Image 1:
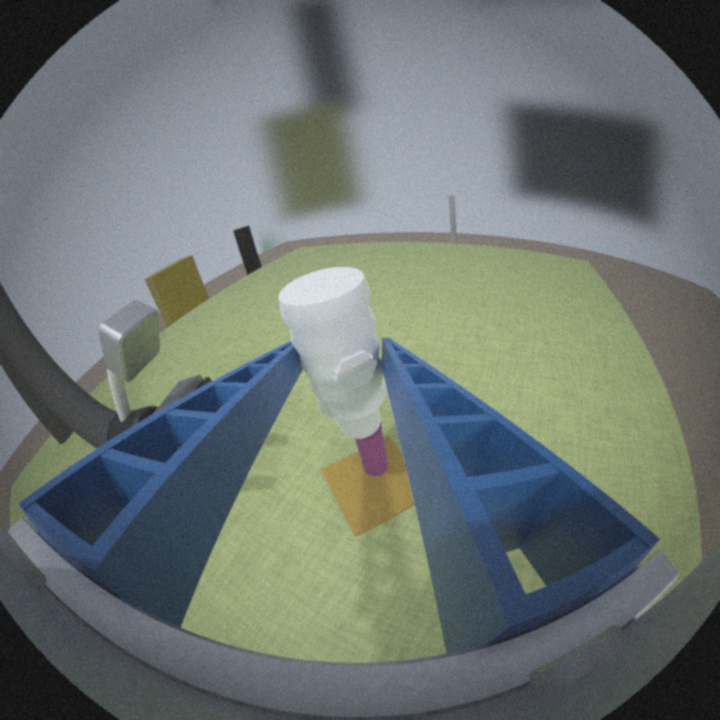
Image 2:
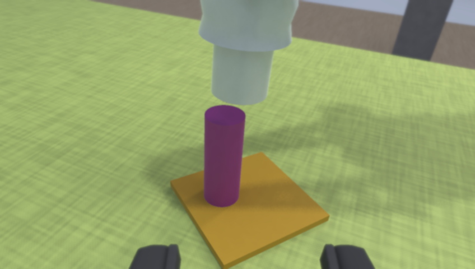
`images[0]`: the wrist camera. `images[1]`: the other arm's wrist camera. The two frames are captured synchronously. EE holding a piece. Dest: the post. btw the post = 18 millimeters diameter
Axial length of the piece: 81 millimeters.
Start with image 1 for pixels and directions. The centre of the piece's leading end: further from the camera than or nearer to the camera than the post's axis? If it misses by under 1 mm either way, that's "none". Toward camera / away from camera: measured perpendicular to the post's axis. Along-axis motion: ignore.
Nearer

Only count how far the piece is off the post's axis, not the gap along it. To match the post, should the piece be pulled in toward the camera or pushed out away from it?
Pushed out

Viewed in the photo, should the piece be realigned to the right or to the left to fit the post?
Right

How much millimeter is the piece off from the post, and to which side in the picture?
3.0 mm to the left

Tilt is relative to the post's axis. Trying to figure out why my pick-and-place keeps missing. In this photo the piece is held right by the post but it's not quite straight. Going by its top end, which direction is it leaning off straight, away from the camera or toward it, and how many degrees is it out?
Toward the camera, 2°

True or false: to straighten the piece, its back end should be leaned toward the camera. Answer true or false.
false

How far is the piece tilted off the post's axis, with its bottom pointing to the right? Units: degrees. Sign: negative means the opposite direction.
1

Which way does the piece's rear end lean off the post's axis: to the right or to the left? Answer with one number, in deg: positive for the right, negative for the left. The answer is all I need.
-1
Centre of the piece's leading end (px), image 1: (359, 421)
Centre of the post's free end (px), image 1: (366, 427)
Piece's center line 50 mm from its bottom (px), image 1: (338, 349)
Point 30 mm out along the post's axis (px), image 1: (358, 391)
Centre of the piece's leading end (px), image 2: (239, 91)
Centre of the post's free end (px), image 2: (225, 114)
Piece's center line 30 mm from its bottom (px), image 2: (246, 17)
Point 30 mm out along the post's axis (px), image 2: (228, 47)
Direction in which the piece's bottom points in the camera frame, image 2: [-0.09, 0.82, 0.56]
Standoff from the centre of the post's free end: 12.2 mm
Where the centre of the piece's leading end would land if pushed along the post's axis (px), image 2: (237, 117)
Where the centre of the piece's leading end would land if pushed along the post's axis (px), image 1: (363, 434)

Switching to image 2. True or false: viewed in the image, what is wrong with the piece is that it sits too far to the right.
True

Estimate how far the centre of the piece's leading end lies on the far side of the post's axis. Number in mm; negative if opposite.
-1.6
